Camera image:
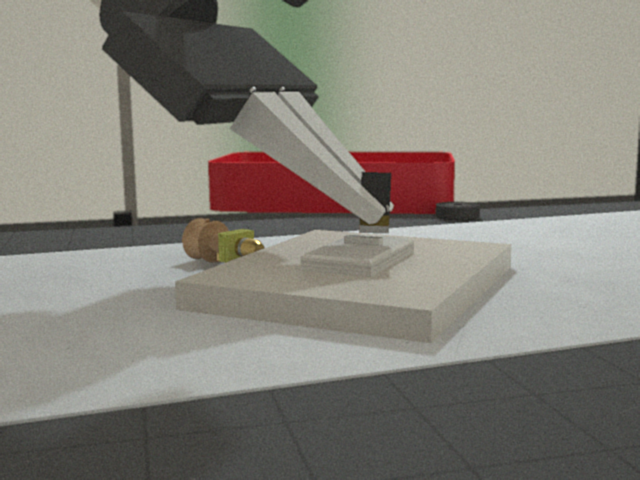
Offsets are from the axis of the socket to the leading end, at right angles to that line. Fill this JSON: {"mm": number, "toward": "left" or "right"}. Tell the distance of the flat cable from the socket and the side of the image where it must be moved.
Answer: {"mm": 5.8, "toward": "left"}

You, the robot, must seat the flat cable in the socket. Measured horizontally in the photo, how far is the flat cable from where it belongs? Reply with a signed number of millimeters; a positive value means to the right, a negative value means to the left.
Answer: +5.8 mm

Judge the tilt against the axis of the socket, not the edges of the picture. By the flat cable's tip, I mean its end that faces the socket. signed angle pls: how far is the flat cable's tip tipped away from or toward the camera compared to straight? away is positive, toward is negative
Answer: -5.6°

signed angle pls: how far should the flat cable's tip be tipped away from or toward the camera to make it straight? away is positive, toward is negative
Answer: +5.6°

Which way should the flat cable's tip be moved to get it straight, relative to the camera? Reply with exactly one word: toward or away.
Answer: away

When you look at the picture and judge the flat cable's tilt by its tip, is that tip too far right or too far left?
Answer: The tip is too far left.

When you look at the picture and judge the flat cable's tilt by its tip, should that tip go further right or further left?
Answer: The tip should go further right.
